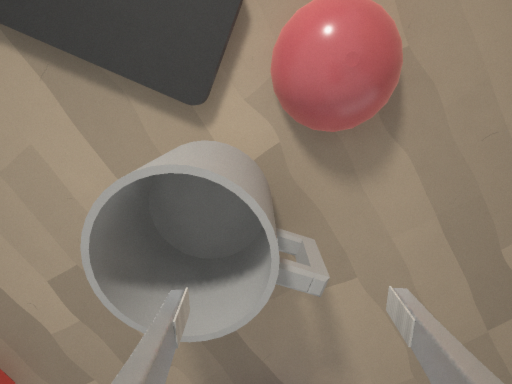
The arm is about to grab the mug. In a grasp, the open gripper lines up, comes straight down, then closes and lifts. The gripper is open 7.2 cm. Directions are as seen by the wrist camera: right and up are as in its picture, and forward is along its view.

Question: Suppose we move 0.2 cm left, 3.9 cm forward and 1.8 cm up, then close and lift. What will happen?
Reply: It's held firmly, and lifts cleanly.

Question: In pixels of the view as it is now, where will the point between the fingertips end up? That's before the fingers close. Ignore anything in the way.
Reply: (274, 233)

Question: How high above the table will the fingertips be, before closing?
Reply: 5.4 cm

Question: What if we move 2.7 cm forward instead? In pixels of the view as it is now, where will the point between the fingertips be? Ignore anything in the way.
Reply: (281, 277)
